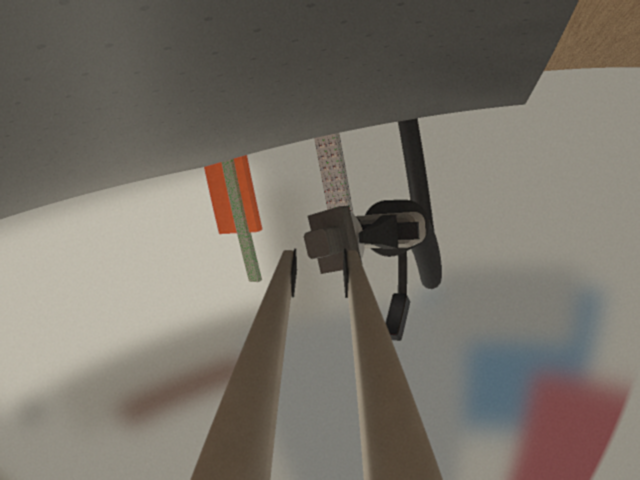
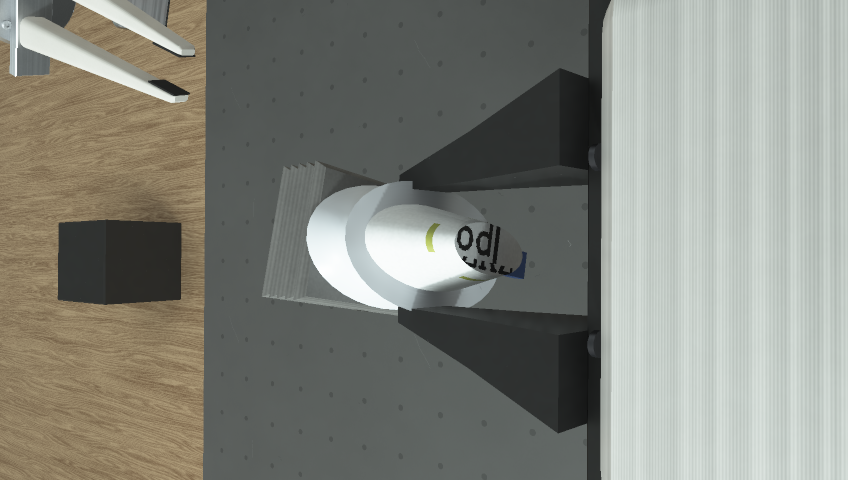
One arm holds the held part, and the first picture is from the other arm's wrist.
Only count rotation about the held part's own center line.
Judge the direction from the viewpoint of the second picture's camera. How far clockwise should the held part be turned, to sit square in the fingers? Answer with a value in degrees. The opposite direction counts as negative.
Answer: -10
